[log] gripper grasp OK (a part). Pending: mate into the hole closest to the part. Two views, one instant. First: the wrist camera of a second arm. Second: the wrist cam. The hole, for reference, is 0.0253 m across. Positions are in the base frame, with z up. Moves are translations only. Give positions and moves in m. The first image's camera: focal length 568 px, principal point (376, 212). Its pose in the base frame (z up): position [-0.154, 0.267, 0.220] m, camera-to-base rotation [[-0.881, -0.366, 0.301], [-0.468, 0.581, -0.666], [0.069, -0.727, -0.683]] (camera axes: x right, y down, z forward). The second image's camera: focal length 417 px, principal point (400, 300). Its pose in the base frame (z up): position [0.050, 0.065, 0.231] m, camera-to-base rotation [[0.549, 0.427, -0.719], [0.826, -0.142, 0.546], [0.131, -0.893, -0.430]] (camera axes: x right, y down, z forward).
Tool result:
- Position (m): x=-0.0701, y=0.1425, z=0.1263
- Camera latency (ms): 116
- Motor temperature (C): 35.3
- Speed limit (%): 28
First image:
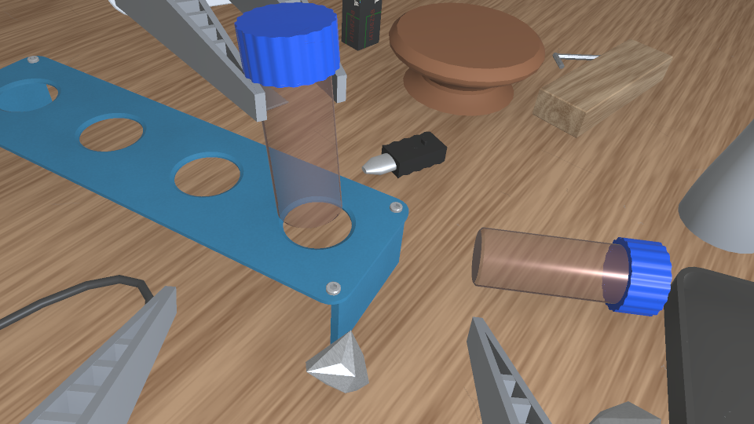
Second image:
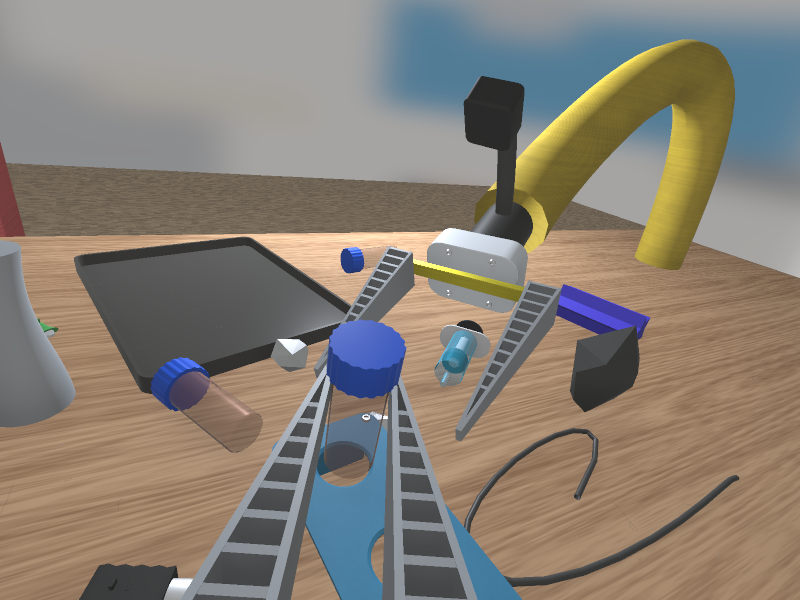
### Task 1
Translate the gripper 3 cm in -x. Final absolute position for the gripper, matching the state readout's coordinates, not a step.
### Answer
x=-0.1001, y=0.1425, z=0.1263
